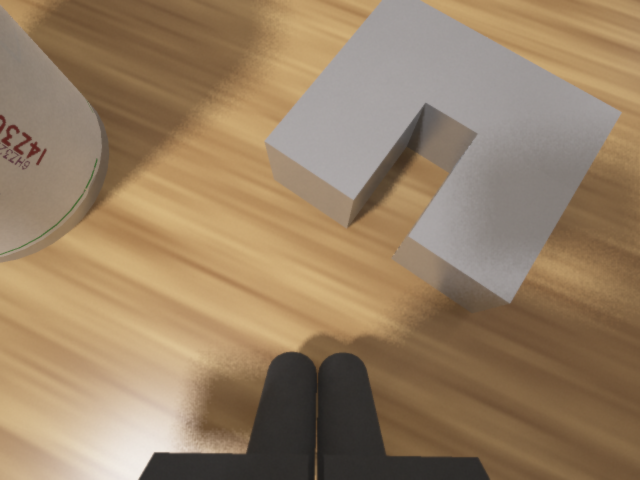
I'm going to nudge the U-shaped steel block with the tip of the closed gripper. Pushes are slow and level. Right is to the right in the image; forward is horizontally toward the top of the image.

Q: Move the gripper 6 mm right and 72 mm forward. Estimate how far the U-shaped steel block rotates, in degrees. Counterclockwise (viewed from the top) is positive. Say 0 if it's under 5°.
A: -29

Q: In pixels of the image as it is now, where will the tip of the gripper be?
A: [338, 123]

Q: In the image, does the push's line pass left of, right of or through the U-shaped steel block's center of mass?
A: Left of it
